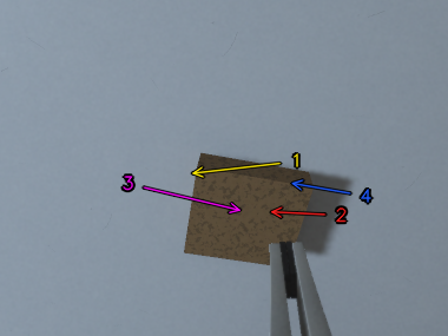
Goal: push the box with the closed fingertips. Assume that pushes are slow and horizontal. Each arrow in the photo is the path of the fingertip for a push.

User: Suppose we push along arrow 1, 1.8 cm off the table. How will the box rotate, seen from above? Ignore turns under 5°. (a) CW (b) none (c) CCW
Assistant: c
